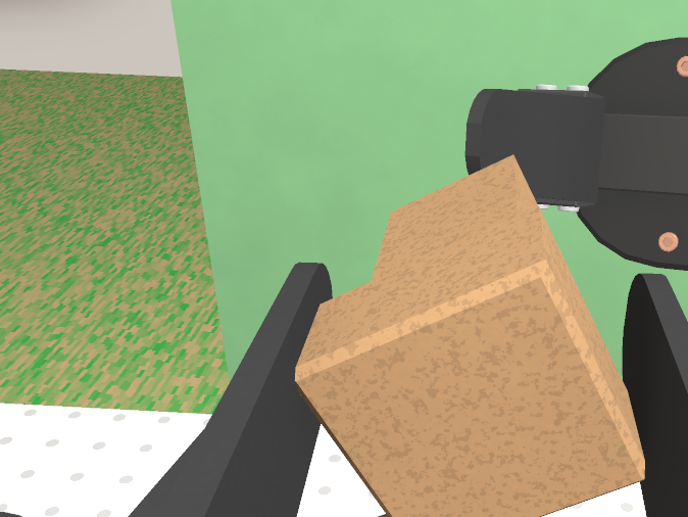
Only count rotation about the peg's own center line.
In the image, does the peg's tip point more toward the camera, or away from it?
Away
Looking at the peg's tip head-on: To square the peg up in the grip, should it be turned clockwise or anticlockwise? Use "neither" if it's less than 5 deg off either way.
Anticlockwise
